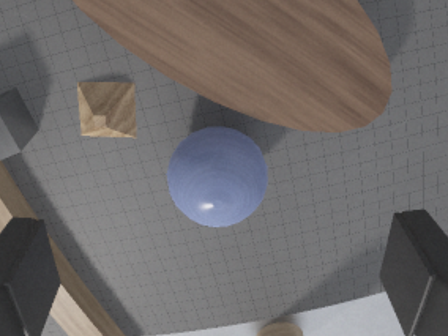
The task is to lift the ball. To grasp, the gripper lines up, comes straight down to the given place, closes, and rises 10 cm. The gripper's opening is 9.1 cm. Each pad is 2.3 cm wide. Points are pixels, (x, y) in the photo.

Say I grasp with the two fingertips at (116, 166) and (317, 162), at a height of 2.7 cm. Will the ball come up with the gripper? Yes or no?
Yes
